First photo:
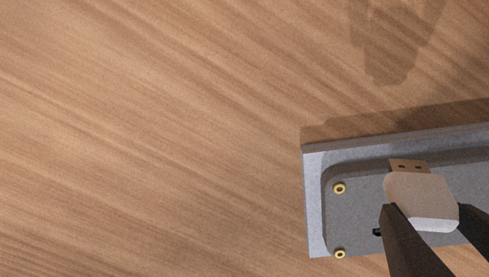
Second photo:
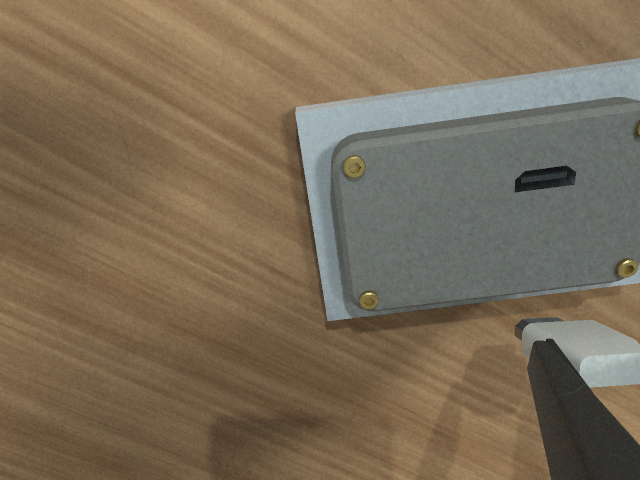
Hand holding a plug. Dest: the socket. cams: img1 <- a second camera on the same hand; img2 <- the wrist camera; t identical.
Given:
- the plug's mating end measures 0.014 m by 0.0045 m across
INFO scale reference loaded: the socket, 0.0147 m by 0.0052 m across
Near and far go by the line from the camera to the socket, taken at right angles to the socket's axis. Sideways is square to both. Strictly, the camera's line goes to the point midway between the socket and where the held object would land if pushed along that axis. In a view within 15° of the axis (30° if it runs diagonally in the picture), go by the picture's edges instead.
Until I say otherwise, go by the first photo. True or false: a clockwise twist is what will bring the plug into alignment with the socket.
False
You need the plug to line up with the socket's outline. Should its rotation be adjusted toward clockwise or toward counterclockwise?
It should be adjusted toward counterclockwise.
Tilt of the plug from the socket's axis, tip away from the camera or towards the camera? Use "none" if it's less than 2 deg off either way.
towards
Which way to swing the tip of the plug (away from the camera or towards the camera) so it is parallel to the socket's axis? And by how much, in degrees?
away, 8.5 deg
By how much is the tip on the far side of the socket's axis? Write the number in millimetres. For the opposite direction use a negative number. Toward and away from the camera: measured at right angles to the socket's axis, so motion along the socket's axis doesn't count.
-33
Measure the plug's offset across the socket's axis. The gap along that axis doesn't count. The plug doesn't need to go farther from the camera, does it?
Yes, it does.
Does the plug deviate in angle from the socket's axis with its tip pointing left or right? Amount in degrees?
right, 14.9 deg
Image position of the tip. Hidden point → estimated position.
(404, 163)
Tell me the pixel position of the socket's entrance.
(388, 231)
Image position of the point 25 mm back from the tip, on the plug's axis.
(426, 216)
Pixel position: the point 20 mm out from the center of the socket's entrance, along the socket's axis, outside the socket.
(409, 265)
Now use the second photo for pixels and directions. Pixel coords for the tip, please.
(538, 325)
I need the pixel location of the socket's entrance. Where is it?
(545, 178)
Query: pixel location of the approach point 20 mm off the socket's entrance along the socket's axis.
(588, 208)
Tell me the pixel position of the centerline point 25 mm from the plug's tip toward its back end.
(604, 363)
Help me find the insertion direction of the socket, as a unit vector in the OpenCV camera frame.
[-0.01, -0.42, 0.91]
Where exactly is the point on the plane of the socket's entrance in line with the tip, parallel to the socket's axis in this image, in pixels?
(530, 314)
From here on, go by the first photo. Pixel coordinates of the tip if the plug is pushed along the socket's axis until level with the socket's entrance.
(398, 156)
